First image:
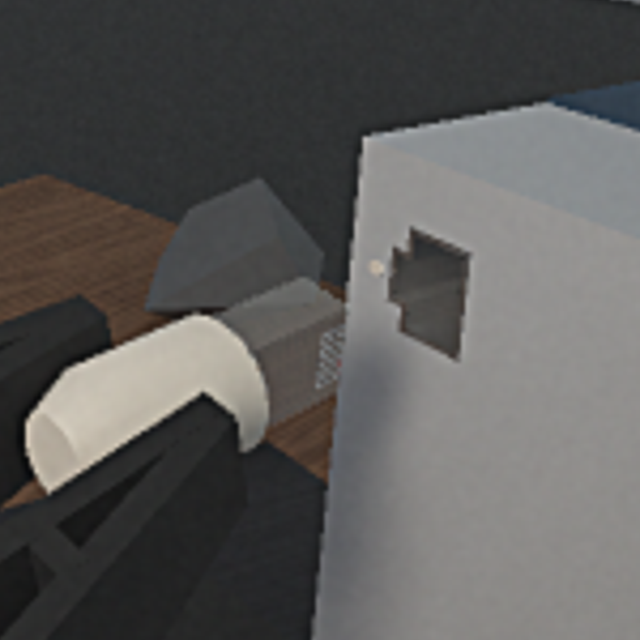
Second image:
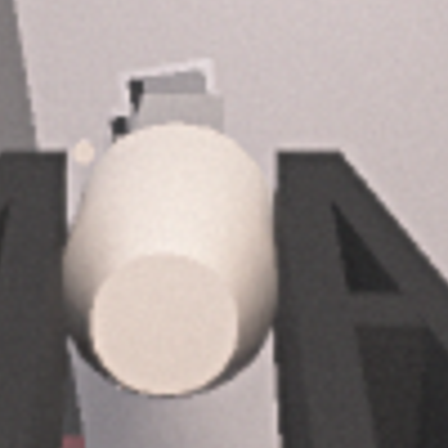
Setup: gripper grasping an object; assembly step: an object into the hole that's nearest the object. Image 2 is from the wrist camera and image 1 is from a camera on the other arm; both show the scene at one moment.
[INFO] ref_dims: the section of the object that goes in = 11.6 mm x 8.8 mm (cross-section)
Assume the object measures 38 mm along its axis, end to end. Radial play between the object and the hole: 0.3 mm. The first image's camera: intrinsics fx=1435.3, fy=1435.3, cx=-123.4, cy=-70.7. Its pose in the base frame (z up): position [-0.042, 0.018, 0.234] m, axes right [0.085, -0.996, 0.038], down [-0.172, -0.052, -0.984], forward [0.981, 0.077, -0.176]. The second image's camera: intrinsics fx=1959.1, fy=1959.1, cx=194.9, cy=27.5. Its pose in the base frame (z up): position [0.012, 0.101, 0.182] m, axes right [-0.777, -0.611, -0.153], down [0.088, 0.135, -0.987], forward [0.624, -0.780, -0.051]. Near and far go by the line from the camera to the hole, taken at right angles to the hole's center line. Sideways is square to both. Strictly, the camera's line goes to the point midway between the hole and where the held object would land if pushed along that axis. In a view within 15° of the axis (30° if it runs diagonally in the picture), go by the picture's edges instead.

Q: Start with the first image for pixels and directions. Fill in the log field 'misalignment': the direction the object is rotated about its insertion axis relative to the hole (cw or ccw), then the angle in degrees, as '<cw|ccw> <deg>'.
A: cw 9.7

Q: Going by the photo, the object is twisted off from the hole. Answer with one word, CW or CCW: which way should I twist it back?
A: CCW
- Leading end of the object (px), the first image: (321, 333)
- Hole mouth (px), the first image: (434, 293)
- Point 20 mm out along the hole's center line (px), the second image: (160, 167)
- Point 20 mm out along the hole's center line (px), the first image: (316, 325)
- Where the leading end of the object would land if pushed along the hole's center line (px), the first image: (448, 298)
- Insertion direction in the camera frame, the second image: [0.05, -0.06, 1.00]
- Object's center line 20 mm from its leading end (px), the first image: (187, 395)
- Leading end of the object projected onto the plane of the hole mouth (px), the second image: (196, 133)

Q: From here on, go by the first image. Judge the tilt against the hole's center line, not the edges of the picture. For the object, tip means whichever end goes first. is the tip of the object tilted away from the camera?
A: no
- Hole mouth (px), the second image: (175, 138)
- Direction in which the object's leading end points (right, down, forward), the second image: [0.02, -0.20, 0.98]

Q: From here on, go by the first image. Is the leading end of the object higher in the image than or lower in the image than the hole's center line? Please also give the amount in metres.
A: 0.001 m lower

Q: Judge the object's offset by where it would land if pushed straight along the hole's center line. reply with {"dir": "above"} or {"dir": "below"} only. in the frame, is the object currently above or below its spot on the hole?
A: {"dir": "below"}
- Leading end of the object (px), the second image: (183, 163)

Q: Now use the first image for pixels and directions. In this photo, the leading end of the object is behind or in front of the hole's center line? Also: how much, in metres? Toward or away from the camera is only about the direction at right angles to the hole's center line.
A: 0.002 m in front

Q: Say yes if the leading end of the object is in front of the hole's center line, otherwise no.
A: Yes

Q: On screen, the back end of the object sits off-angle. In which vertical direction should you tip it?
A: Up
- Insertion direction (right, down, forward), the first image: [0.86, -0.06, 0.50]
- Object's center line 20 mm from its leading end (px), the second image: (174, 237)
